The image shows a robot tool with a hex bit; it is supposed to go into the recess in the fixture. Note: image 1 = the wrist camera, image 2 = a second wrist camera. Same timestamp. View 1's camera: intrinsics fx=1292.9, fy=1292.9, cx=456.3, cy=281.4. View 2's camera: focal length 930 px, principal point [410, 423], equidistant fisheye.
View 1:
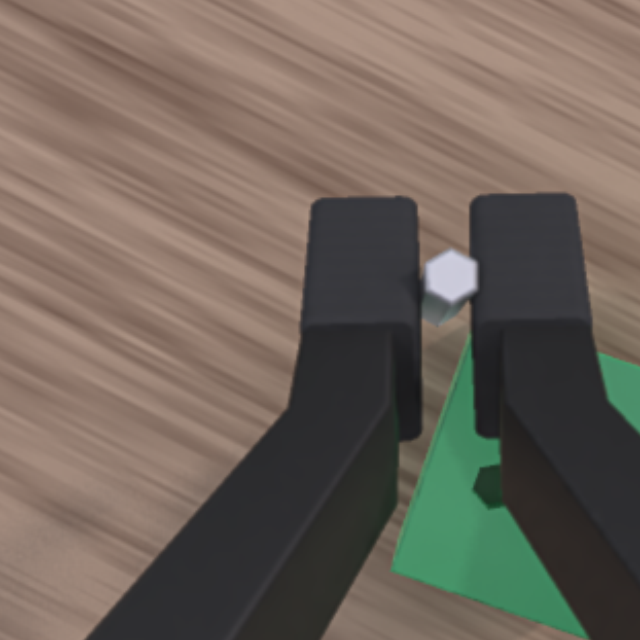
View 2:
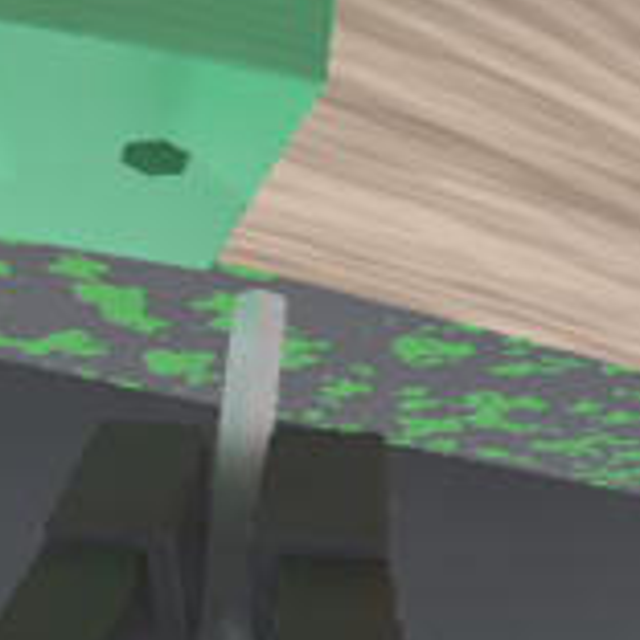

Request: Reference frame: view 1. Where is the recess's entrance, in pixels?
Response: [496, 486]
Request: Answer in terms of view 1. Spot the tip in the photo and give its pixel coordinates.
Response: [436, 304]
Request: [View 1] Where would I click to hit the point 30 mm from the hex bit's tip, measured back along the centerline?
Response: [447, 283]
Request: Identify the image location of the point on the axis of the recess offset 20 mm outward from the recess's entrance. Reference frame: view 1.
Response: [504, 503]
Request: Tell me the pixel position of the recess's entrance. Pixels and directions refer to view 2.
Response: [155, 158]
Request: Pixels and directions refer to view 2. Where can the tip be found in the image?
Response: [262, 297]
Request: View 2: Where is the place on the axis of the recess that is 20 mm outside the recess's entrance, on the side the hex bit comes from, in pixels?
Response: [122, 404]
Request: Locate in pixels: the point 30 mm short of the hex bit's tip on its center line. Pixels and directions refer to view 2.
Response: [229, 603]
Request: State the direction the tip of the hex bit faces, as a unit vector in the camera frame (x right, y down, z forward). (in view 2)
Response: [0.07, -0.97, 0.23]
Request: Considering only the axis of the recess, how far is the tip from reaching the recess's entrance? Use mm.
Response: 2 mm
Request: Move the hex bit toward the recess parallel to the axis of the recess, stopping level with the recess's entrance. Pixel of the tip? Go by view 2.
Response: [263, 277]
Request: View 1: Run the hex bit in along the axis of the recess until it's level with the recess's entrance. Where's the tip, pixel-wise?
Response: [436, 305]
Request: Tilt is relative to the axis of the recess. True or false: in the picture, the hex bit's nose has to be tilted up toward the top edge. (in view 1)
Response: True
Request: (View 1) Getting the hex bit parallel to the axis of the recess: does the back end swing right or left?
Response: left
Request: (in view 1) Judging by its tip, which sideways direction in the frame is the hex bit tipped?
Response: Left
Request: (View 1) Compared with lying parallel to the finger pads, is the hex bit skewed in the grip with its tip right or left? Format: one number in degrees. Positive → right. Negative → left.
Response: -3
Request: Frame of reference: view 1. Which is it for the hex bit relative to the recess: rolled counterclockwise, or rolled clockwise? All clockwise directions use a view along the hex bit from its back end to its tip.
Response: counterclockwise
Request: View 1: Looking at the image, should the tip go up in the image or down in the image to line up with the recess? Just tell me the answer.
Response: down
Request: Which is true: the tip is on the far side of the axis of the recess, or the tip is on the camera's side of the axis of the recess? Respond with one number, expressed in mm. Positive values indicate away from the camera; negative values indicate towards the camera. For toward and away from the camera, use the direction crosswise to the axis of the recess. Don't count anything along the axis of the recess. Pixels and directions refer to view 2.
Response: 21
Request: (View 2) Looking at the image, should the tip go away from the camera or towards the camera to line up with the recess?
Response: towards
